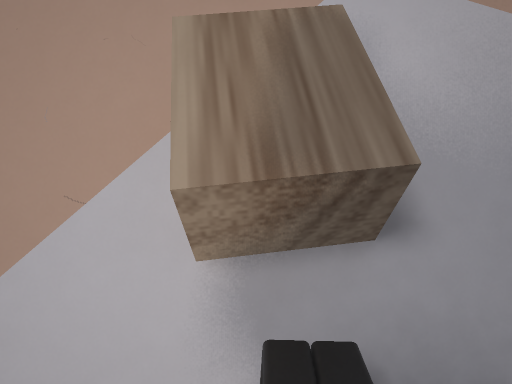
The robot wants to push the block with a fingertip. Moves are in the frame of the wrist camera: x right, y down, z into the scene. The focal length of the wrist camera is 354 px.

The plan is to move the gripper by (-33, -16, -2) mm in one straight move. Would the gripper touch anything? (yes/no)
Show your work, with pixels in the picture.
Path of the gripper's tip: (308, 374) to (140, 298)
Height above the table: 13 mm to 24 mm
Nothing is in the way.
Answer: no

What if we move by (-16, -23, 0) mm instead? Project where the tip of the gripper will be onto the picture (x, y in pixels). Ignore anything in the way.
(230, 263)

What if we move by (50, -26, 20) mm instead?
(489, 235)

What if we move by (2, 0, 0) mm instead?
(318, 374)

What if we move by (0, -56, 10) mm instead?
(302, 111)

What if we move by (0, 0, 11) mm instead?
(301, 349)
